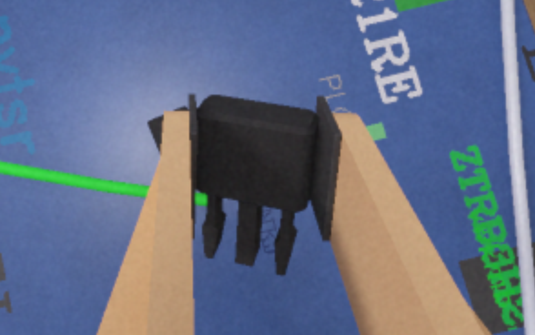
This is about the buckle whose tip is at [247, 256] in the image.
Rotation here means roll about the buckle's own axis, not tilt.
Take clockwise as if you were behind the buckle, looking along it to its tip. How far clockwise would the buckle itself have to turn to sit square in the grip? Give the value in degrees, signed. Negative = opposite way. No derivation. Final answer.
-19
